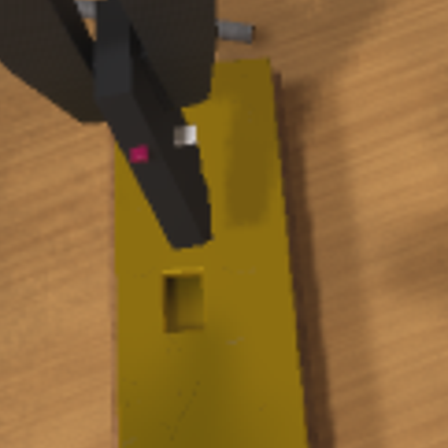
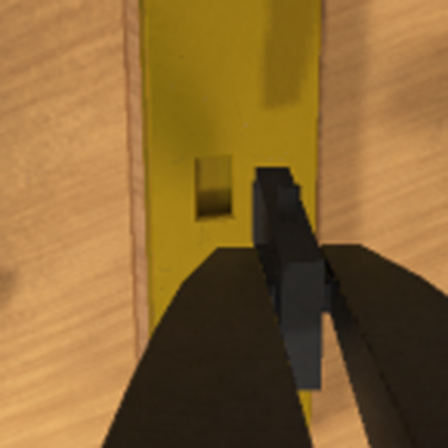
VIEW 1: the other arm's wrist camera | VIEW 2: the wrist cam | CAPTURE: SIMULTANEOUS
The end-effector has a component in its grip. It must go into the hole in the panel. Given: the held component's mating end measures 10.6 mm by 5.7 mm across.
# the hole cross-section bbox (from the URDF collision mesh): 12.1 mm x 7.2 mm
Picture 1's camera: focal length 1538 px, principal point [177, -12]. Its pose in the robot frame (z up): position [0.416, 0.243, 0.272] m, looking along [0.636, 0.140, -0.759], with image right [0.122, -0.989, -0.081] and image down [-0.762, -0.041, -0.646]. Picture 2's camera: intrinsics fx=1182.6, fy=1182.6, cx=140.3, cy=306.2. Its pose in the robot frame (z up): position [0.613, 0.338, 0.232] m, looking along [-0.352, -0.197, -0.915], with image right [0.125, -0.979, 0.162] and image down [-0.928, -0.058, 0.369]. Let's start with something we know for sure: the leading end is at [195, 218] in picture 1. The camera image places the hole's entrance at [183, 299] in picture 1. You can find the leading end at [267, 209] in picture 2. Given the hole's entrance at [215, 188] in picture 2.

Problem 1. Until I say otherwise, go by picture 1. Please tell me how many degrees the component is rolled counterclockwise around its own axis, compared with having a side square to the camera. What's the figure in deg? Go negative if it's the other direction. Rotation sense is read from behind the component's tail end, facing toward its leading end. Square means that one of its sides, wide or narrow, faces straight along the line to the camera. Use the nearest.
-19.3
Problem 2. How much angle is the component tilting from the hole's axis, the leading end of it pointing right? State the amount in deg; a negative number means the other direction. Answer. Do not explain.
+10.0
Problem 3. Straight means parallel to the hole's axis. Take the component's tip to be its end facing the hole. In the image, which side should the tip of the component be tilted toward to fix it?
Left
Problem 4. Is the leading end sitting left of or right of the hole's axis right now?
right
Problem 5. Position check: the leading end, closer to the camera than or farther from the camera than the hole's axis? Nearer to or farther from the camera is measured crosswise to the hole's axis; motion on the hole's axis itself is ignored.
farther
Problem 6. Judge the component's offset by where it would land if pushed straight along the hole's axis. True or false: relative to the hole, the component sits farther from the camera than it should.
True
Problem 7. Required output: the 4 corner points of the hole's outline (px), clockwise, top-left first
[163, 272], [201, 269], [204, 327], [165, 330]
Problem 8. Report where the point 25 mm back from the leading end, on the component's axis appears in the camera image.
[158, 141]
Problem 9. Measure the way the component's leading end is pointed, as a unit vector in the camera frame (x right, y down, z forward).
[0.25, 0.62, 0.74]
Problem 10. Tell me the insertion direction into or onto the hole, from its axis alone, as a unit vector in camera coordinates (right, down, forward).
[0.08, 0.65, 0.76]
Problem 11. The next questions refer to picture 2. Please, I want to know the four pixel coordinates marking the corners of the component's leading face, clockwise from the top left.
[252, 181], [283, 181], [282, 235], [252, 236]
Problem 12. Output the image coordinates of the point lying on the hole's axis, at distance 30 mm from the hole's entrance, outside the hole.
[254, 236]
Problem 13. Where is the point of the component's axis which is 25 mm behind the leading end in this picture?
[281, 258]
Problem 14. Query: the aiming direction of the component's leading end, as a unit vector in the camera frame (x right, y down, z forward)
[0.01, -0.38, 0.92]
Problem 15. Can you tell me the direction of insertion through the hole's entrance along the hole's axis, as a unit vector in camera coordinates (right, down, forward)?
[-0.16, -0.37, 0.92]
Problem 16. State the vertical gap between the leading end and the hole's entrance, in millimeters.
23.7
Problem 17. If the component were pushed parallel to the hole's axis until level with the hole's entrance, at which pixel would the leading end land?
[236, 173]
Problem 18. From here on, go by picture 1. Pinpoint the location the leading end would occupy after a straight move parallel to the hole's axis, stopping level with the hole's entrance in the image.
[204, 285]
